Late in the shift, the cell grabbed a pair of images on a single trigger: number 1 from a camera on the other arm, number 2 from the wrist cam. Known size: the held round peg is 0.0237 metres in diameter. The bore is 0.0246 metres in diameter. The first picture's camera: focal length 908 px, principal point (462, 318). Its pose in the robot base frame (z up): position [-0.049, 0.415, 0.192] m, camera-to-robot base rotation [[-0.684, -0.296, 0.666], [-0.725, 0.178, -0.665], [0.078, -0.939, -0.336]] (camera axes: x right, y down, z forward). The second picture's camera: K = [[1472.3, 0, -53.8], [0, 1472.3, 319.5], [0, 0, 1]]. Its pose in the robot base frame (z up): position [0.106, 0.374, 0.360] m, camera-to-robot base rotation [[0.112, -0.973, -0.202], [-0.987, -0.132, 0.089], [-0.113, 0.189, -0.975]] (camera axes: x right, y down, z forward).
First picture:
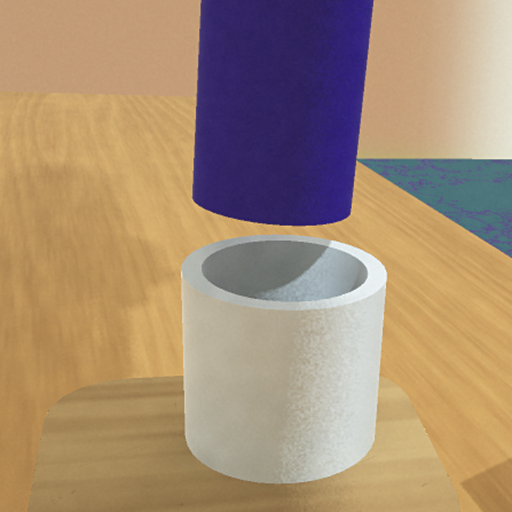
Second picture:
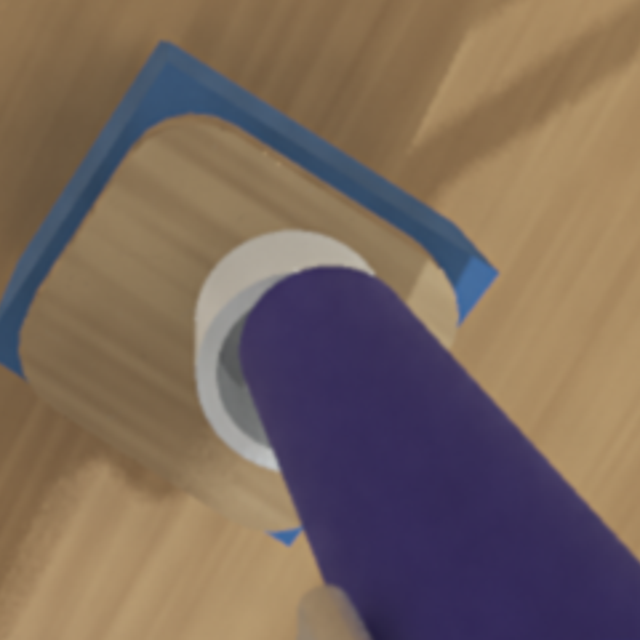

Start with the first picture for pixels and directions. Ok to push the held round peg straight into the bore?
No. Swing the held round peg's tail end 3 deg to the left and 3 deg toward the viewer, pivoting on its tip. Shift the held round peg 2 mm to the right and 6 mm toward the viewer. Then push it straight in.
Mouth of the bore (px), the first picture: (286, 268)
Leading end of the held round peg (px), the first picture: (273, 203)
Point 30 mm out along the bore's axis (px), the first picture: (291, 65)
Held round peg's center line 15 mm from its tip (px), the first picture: (280, 103)
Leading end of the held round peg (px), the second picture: (327, 349)
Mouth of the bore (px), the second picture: (303, 374)
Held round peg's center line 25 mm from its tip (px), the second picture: (362, 406)
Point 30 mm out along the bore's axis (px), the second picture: (322, 445)
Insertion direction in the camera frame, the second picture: [0.16, -0.26, 0.95]
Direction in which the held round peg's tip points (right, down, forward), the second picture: [0.08, -0.25, 0.96]
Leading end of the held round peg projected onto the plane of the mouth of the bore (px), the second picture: (321, 333)
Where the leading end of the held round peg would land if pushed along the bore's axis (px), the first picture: (272, 253)
